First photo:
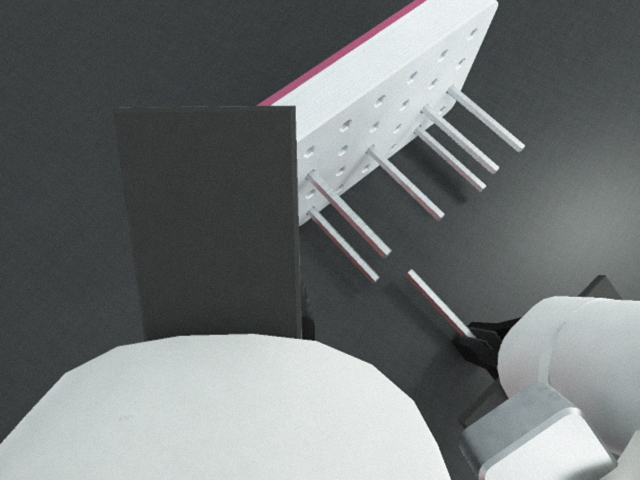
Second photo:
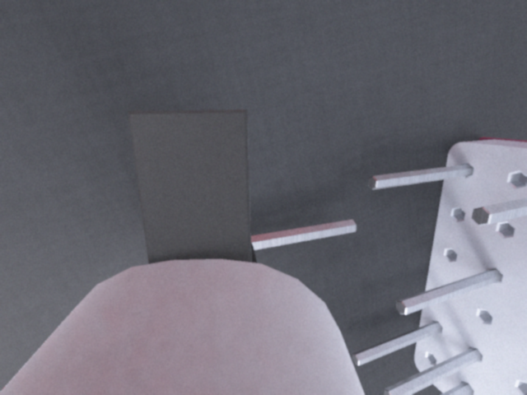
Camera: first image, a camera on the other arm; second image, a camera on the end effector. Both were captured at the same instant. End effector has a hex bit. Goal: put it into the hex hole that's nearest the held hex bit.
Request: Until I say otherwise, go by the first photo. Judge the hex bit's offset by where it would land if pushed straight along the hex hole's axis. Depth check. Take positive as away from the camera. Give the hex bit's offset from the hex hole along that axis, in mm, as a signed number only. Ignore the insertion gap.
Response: -2.3

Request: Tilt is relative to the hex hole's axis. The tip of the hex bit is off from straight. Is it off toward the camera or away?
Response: toward

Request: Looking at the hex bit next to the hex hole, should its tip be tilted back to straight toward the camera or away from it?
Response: Its tip should be tilted back away from the camera.

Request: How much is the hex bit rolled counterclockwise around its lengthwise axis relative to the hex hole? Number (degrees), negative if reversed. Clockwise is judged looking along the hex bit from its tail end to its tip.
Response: 0.0

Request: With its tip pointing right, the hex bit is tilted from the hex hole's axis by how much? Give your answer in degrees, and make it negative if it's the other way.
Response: 0.9

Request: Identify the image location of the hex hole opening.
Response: [339, 189]

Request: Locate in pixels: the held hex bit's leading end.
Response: [408, 272]

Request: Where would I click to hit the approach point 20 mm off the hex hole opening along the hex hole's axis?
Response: [356, 207]

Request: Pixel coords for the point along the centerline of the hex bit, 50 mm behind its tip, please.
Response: [459, 326]

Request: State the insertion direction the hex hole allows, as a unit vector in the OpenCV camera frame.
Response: [-0.65, -0.71, 0.27]

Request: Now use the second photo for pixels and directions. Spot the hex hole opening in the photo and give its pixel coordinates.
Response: [457, 214]

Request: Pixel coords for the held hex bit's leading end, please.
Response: [352, 225]

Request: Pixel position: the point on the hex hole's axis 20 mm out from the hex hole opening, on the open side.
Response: [435, 219]

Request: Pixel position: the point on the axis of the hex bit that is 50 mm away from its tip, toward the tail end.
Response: [261, 241]

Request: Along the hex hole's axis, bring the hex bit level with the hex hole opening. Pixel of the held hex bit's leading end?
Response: [459, 204]

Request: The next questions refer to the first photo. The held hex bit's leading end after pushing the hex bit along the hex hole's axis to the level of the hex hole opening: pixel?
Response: [332, 193]

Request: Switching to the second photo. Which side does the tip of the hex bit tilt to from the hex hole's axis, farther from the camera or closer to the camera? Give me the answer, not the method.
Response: Closer
